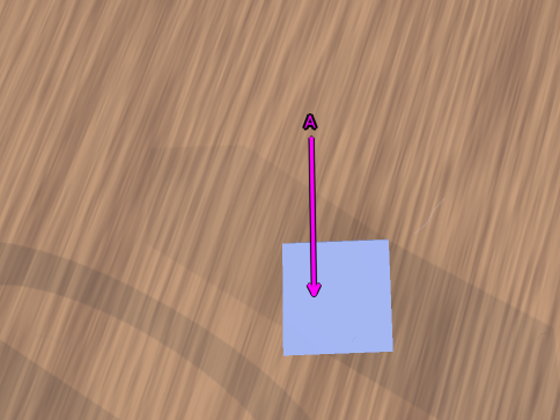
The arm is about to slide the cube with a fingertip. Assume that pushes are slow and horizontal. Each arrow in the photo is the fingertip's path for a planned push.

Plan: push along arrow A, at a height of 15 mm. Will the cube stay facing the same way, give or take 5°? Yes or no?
No
